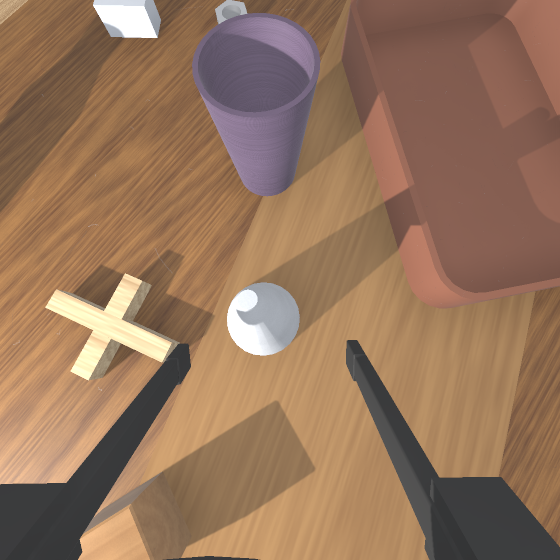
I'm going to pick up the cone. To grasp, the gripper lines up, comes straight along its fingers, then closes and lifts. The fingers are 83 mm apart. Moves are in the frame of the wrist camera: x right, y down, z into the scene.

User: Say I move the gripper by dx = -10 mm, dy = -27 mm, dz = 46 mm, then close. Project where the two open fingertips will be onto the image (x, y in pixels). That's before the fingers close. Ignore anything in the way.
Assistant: [196, 298] and [316, 295]

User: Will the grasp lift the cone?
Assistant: Yes
